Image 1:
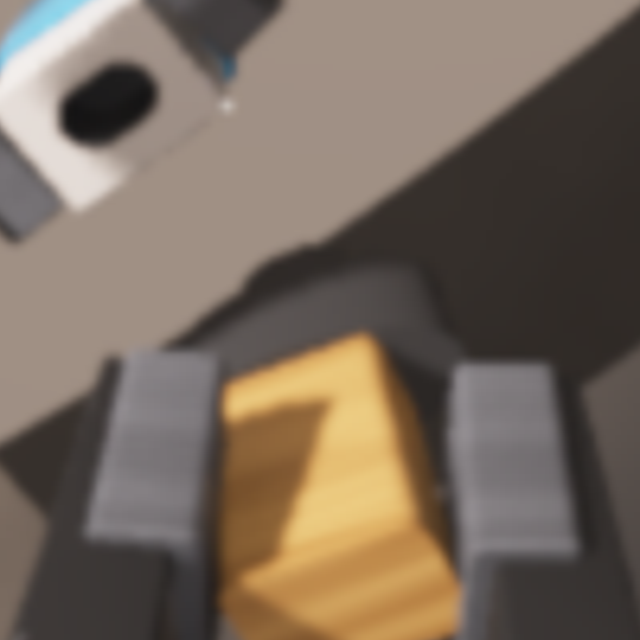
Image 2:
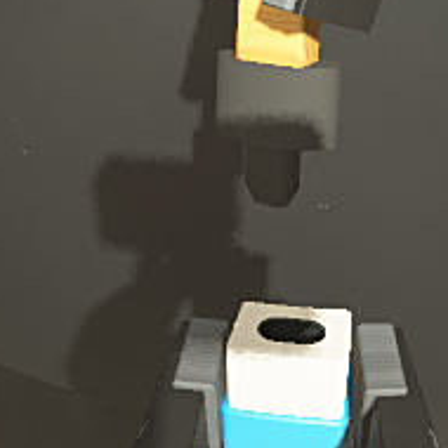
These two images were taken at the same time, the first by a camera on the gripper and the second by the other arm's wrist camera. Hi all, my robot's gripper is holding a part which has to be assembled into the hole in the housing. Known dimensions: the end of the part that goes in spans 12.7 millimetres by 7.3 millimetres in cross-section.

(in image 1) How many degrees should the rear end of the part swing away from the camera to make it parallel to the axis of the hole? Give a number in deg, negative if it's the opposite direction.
-1

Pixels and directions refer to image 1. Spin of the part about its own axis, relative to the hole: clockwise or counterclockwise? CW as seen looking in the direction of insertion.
Clockwise

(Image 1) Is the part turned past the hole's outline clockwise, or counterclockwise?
clockwise

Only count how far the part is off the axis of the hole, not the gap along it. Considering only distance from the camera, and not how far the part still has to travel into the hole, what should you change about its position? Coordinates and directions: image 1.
Move it closer to the camera

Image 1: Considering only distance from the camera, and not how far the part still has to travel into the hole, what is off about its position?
It is too far from the camera

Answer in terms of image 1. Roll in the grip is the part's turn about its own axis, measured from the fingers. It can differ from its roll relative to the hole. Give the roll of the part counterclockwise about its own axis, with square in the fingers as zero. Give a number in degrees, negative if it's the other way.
25
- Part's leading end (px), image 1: x=295, y=268
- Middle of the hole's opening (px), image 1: x=106, y=106
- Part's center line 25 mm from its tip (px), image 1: x=309, y=365
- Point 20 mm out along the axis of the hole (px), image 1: x=94, y=156
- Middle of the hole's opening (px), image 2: x=292, y=330
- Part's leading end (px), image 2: x=271, y=201
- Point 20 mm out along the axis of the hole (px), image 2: x=294, y=252
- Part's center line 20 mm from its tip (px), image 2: x=274, y=121
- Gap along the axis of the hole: 19 mm
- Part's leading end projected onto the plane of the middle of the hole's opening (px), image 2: x=270, y=267
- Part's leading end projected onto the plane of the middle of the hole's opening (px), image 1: x=287, y=212
